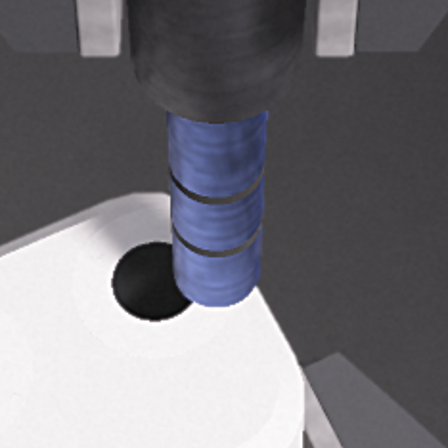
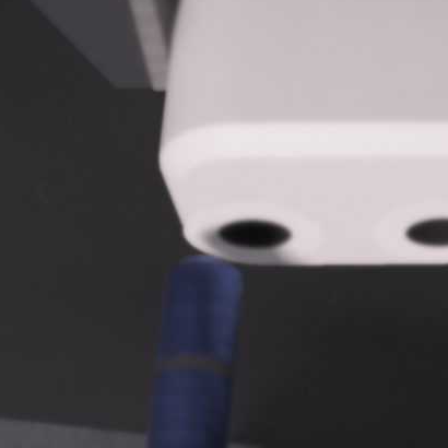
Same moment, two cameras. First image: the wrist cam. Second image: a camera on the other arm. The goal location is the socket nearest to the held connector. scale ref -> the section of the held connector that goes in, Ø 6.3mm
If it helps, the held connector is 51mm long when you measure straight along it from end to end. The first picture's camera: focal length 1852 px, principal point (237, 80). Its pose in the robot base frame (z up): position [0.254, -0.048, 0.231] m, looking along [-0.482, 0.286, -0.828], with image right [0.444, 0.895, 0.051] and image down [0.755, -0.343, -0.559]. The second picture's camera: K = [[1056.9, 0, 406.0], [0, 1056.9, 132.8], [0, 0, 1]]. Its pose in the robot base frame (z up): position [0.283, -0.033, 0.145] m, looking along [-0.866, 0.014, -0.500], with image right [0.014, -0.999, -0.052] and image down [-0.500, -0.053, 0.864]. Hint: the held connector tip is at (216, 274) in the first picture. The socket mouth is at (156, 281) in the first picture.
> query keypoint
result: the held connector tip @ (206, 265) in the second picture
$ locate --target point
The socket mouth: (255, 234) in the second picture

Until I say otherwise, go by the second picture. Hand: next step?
Move the held connector 4.0 mm right and 3.1 mm away from the camera. Then slide it straight in.
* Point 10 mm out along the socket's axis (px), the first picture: (148, 219)
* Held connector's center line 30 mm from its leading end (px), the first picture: (216, 50)
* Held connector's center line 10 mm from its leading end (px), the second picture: (194, 380)
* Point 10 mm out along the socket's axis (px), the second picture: (248, 340)
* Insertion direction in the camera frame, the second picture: [-0.02, -0.87, 0.49]
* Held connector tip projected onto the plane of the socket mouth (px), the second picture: (210, 217)
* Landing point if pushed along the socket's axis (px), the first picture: (218, 302)
